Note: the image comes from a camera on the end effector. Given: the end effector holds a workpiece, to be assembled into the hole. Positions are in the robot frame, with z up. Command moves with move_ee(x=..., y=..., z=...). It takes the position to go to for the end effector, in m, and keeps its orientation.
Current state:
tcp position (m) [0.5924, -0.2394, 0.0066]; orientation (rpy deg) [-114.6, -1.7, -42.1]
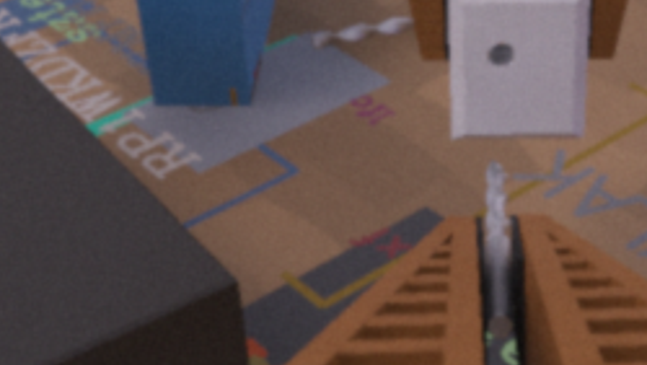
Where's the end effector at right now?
[0.5924, -0.2394, 0.0066]
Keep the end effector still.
move_ee(x=0.5924, y=-0.2394, z=0.0066)
